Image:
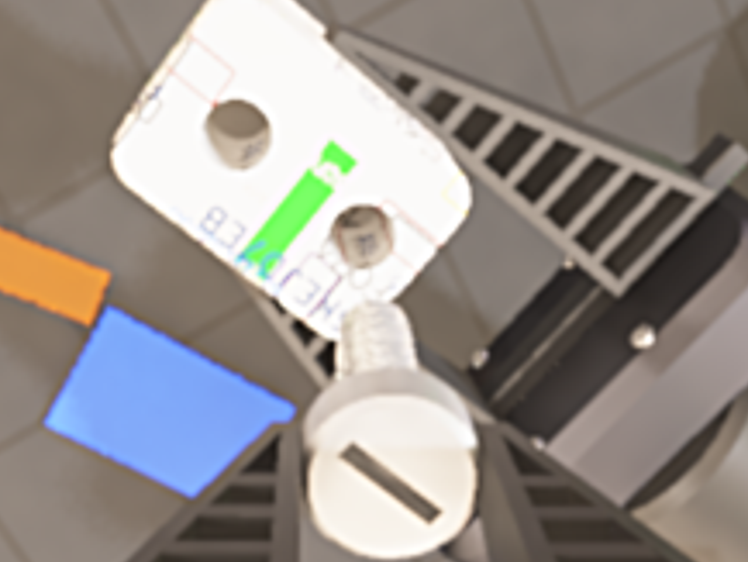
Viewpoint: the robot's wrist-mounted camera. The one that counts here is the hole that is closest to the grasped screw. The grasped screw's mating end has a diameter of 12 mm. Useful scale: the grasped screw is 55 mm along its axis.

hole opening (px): (362, 237)
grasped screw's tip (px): (372, 331)
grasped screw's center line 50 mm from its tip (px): (389, 465)
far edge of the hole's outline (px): (370, 270)
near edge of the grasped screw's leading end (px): (364, 299)
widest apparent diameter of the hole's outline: 72 px
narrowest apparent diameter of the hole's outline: 69 px
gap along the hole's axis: 0.0281 m
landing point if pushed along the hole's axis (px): (361, 280)

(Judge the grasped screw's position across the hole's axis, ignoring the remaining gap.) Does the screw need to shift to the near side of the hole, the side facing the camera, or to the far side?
near

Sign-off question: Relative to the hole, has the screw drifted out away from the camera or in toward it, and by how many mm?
Out away from the camera, 8.0 mm

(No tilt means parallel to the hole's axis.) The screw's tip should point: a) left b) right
a

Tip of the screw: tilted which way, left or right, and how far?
2° to the right
